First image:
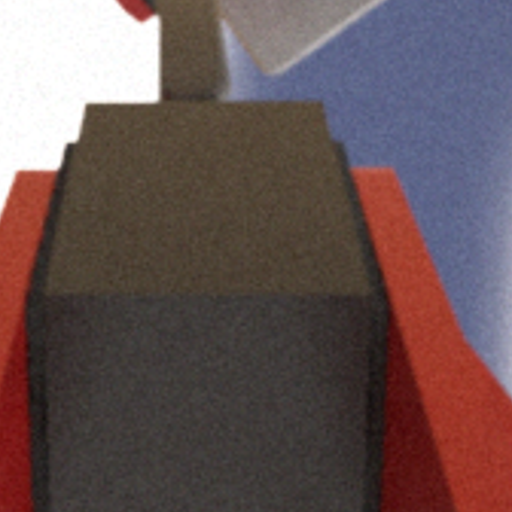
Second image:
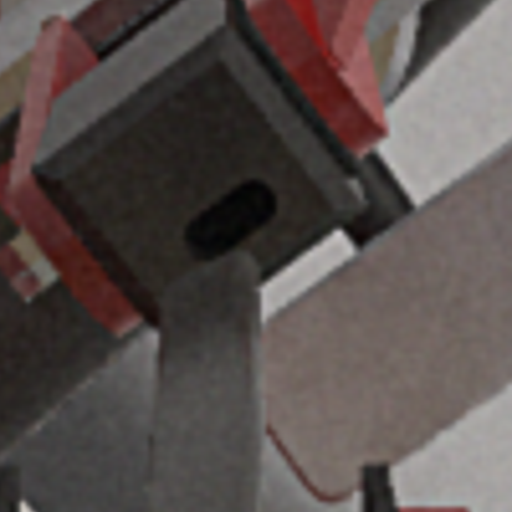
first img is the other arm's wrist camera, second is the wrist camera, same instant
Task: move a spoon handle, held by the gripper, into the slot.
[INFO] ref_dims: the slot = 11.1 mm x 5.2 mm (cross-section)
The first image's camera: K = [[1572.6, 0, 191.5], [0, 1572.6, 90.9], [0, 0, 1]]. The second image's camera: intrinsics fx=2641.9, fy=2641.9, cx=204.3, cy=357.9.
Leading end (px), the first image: [195, 102]
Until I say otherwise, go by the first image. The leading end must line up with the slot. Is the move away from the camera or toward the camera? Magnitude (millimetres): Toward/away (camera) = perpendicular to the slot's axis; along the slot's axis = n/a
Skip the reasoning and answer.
Toward, 1.1 mm
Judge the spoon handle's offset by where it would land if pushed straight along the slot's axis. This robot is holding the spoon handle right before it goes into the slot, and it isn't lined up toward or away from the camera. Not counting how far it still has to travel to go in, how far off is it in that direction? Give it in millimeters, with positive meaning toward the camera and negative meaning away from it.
-1.1 mm
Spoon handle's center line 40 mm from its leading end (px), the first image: [188, 14]
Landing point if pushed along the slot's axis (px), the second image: [210, 222]
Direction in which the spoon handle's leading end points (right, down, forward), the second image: [0.01, -0.28, 0.96]
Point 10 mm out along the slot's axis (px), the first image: [210, 132]
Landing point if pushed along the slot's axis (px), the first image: [195, 172]
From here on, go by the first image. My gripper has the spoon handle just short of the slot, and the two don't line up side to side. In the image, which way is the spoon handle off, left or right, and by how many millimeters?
Left, 1.7 mm
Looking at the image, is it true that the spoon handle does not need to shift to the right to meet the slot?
No
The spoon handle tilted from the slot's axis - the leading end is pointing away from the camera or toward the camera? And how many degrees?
Away, 1°
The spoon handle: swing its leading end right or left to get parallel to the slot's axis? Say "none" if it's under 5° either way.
none
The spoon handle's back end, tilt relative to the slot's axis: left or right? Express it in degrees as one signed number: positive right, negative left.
-1
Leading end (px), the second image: [210, 274]
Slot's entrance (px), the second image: [230, 221]
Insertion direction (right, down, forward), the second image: [0.00, -0.25, 0.97]
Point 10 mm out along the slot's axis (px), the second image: [231, 241]
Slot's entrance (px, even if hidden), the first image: [211, 163]
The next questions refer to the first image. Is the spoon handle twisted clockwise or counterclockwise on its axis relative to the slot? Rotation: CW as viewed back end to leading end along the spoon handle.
Clockwise
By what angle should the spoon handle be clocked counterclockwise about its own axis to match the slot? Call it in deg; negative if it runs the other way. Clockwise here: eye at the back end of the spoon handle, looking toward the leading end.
9
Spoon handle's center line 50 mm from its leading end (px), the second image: [207, 435]
